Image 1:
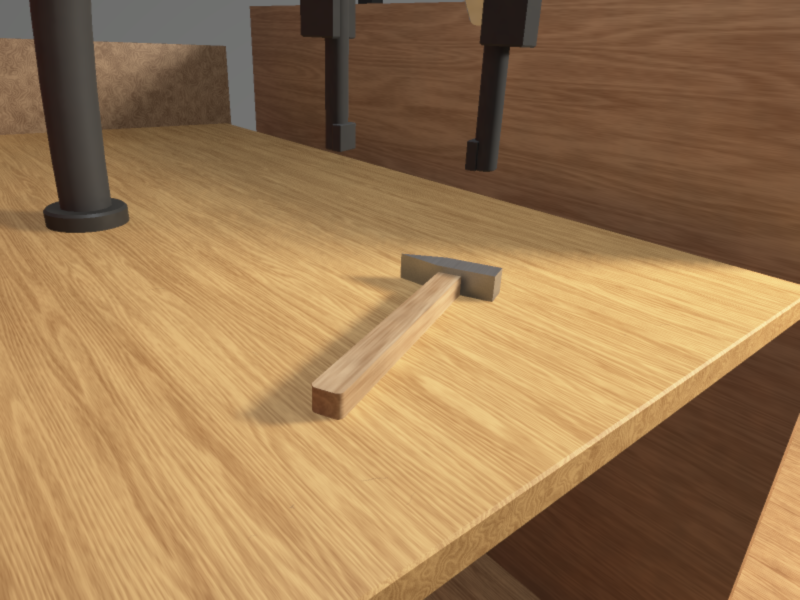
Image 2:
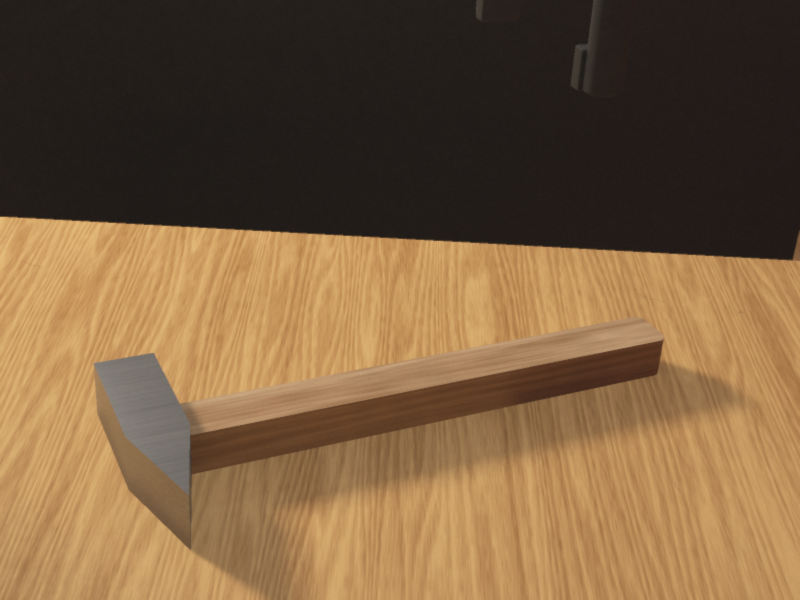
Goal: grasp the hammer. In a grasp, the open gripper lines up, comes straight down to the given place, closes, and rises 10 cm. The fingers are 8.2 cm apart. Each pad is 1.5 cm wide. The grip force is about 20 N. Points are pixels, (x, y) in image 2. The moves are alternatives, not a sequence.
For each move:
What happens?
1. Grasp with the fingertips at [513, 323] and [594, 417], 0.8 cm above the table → It swings in the fingers, since they grip too far from its center of mass.
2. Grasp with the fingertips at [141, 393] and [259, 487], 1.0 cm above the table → A finger hits the hammer on the way in.
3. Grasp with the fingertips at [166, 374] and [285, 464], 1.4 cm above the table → A finger hits the hammer on the way in.
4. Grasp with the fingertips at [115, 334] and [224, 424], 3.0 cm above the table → The fingers miss it, and close on air.
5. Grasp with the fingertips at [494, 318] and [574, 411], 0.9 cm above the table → It swings in the fingers, since they grip too far from its center of mass.
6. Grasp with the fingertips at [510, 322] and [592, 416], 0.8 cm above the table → It swings in the fingers, since they grip too far from its center of mass.
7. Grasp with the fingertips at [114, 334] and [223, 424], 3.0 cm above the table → The fingers miss it, and close on air.
